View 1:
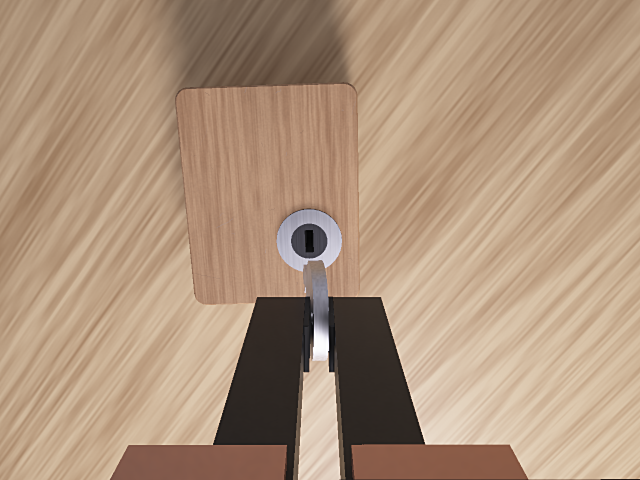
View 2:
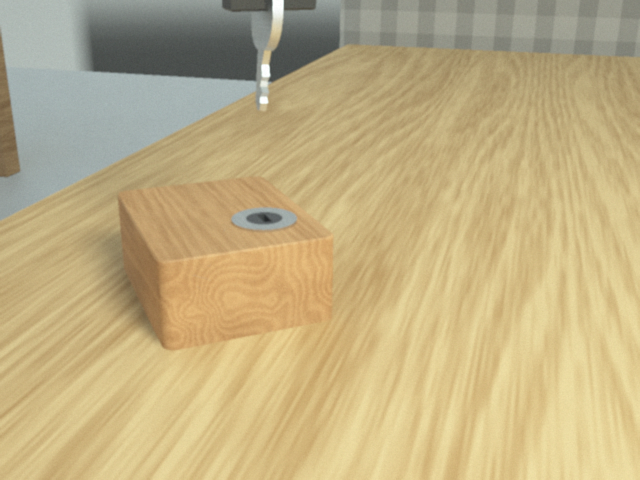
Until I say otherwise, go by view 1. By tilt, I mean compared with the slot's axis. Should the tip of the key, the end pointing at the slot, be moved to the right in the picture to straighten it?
Yes
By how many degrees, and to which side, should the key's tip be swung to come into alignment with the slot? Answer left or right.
5 degrees, right
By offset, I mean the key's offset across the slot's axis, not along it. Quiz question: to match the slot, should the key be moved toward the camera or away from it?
Away from it
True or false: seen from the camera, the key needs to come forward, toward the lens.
False
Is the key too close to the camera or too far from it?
Too close
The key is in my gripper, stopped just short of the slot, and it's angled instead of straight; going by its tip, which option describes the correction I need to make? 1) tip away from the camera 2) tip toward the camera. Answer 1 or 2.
2
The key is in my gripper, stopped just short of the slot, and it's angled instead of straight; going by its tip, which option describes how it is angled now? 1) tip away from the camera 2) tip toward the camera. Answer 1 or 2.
1
